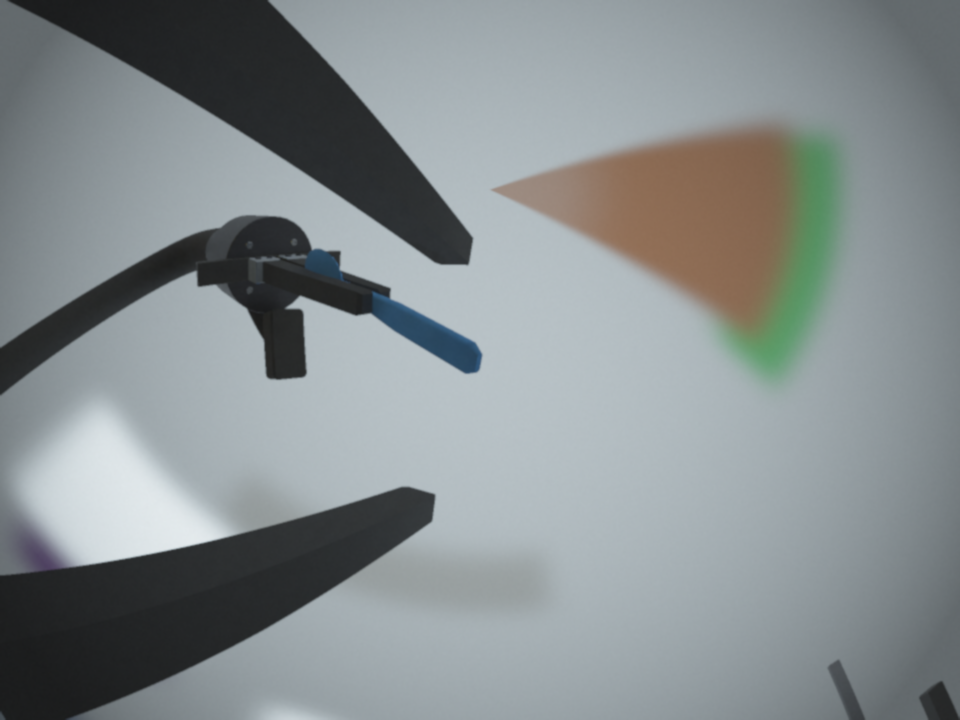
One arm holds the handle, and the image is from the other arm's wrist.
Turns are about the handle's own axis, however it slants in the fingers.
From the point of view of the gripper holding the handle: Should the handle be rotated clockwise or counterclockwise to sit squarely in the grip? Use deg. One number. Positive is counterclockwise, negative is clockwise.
5
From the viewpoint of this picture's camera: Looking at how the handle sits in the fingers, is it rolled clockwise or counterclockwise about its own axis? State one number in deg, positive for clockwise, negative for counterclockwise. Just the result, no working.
-5
